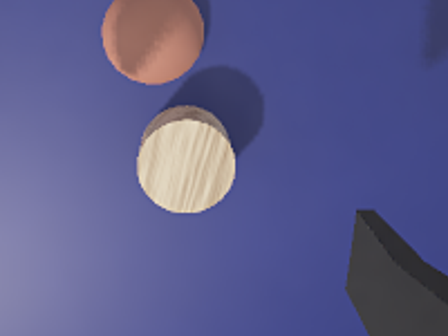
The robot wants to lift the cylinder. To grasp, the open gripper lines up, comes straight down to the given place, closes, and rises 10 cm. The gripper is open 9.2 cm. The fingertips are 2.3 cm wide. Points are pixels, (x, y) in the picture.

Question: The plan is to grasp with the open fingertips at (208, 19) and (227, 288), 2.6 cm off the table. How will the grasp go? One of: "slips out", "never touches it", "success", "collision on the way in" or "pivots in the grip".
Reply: never touches it
